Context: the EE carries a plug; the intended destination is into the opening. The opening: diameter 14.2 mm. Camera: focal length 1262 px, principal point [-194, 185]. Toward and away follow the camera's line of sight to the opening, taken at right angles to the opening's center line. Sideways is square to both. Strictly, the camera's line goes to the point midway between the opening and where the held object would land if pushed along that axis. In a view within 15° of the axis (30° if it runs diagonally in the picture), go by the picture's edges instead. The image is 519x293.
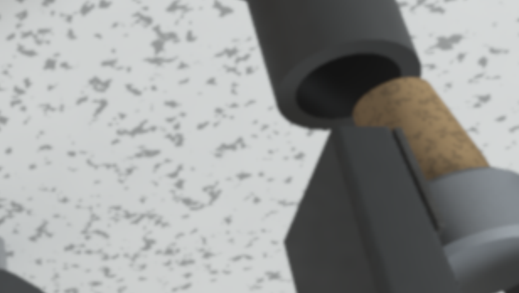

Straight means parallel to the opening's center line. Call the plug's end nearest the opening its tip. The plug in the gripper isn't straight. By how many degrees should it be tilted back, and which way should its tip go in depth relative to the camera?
6°, tip away from the camera
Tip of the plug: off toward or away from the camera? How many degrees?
Toward, 6°
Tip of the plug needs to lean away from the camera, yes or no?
Yes
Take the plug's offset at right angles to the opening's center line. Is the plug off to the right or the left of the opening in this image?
The right
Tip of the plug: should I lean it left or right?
Right.
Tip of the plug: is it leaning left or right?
Left.
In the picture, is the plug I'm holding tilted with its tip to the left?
Yes
